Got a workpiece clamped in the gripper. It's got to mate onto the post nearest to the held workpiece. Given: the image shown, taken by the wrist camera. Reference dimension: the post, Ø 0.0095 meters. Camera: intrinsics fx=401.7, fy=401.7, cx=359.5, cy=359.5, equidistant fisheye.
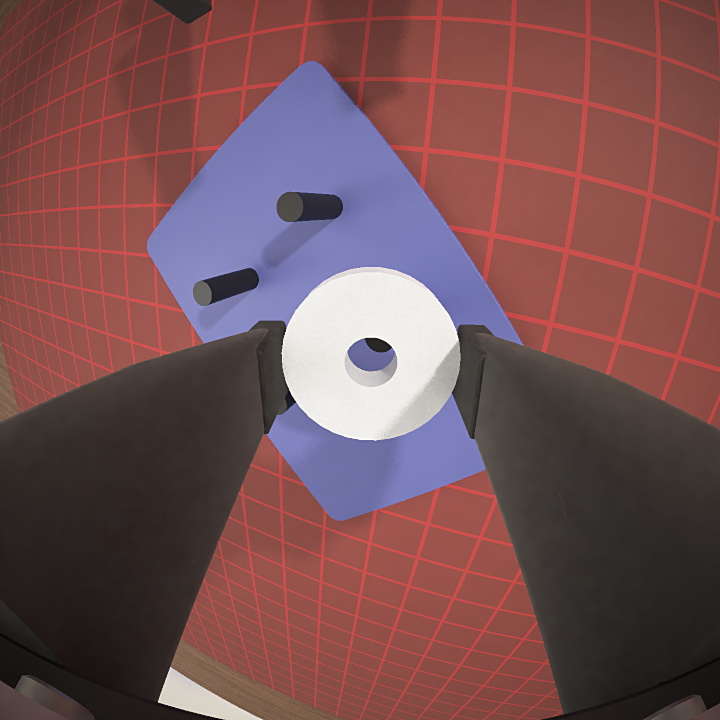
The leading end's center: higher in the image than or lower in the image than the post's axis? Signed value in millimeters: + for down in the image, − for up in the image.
0.8

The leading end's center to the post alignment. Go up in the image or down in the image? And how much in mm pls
Up, 0.8 mm

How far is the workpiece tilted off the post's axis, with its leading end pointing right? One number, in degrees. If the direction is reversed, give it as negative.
-18

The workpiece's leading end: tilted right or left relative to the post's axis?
Left
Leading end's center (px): [371, 349]
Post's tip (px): [379, 337]
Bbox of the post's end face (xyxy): [364, 322, 394, 352]
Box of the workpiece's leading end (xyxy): [290, 267, 452, 421]
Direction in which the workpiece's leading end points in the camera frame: [0.03, -0.35, 0.94]
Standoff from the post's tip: 8.4 mm
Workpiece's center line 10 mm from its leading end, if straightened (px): [358, 361]
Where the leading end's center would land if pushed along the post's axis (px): [380, 340]
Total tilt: 19°
